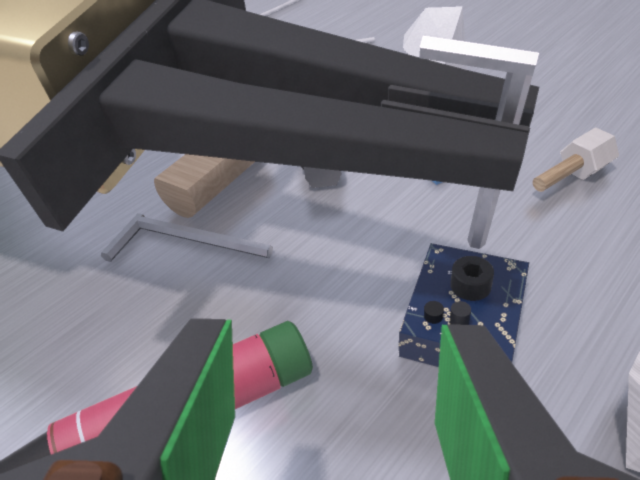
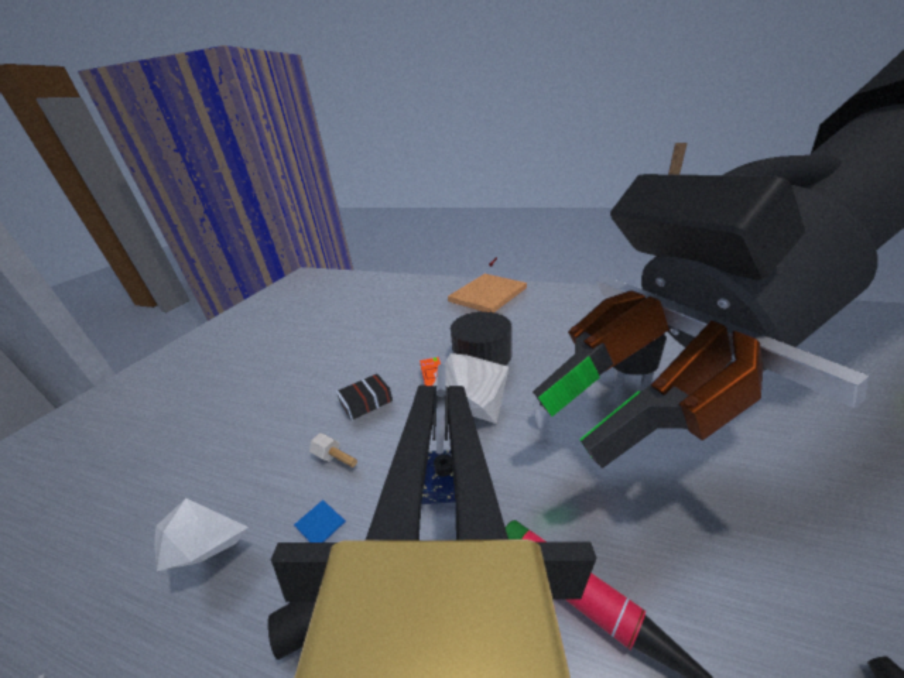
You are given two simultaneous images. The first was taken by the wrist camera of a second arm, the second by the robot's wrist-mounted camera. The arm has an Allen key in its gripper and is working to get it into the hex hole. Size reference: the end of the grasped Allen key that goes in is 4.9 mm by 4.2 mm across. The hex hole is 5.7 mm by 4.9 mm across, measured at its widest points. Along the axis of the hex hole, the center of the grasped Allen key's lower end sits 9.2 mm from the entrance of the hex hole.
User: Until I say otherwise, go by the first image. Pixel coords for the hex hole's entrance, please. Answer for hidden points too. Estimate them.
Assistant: [473, 269]
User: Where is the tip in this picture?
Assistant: [476, 242]
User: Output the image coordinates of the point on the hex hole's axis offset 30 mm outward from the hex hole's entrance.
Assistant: [485, 184]
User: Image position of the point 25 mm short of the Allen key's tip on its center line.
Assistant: [493, 177]
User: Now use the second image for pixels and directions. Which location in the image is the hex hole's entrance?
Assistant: [443, 461]
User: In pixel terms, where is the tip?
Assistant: [439, 451]
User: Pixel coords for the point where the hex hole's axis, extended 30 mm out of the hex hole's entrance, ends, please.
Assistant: [437, 425]
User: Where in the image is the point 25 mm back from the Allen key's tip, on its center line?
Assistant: [440, 417]
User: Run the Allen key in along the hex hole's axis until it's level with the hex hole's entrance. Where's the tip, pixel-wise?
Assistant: [441, 461]
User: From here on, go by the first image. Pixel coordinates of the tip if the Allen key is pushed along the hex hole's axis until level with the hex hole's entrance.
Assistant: [472, 266]
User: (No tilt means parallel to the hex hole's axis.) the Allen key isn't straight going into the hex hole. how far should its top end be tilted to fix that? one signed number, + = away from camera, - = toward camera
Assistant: +7°
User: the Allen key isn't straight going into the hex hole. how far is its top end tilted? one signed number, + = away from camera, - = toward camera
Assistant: -7°
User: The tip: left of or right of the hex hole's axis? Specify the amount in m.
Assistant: 0.0002 m left
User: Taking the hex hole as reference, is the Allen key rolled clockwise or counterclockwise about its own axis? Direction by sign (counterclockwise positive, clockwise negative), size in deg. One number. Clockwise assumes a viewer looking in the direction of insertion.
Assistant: 0
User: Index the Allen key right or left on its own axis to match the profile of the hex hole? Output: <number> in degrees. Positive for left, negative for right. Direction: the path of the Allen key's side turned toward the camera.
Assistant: 0
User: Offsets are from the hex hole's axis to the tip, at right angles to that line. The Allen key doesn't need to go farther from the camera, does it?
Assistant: No, it doesn't.
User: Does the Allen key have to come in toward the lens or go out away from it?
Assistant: in
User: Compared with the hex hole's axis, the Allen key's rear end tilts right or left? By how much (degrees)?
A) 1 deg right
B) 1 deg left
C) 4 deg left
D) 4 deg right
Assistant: D
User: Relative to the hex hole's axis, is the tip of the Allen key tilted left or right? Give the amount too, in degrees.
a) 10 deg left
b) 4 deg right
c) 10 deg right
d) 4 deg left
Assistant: d
